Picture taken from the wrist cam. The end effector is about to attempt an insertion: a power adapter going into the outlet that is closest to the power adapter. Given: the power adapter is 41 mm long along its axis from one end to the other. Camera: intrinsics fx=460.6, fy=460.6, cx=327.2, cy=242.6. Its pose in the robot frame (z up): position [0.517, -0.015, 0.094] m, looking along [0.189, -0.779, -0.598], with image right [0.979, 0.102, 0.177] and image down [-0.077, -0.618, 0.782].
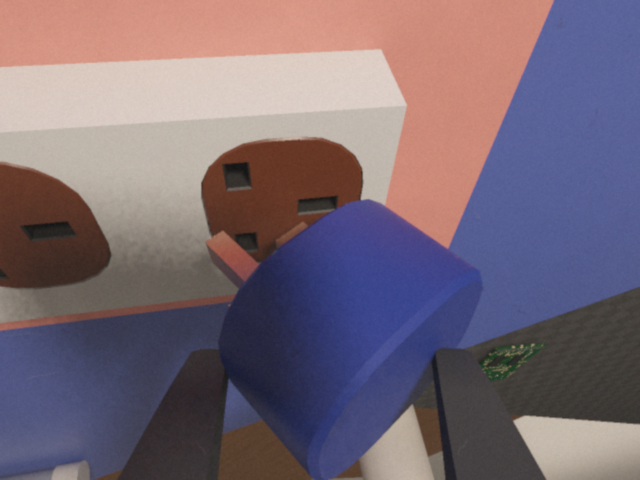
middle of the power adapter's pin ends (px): (262, 253)
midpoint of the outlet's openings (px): (284, 208)
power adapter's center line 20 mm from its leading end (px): (324, 310)
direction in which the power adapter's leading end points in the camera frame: [-0.68, -0.55, 0.48]
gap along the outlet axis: 0.0090 m
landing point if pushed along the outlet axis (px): (259, 222)
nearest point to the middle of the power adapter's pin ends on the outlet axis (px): (290, 239)
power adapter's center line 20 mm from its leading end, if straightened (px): (272, 336)

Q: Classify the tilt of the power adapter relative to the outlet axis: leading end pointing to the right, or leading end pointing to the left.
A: left

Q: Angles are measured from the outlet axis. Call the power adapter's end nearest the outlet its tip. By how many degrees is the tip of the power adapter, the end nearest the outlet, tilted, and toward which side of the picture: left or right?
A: 33° to the left

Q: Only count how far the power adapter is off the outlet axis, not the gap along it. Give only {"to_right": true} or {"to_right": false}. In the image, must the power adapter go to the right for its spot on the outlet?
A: {"to_right": true}

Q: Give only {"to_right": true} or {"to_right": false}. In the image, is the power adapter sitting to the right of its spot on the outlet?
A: {"to_right": false}

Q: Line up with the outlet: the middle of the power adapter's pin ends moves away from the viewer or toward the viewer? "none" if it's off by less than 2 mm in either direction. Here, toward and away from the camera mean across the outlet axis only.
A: toward

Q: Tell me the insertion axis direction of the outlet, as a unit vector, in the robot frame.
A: [0.00, 0.00, -1.00]

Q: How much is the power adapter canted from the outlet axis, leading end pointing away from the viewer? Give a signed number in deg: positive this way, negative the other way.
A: 3

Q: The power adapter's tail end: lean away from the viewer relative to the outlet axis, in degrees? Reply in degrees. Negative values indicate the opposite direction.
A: -3

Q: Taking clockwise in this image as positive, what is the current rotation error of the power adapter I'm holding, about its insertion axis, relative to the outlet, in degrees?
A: -4°

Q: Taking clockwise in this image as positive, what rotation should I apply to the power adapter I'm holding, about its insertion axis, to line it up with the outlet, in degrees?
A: +4°

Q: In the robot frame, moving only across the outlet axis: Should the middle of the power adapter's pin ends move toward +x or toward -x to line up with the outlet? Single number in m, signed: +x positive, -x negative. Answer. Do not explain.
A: 0.0058

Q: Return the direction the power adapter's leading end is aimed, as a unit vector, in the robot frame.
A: [-0.54, -0.10, -0.84]

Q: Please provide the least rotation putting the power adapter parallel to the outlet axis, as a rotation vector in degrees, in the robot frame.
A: [6, -33, 0]
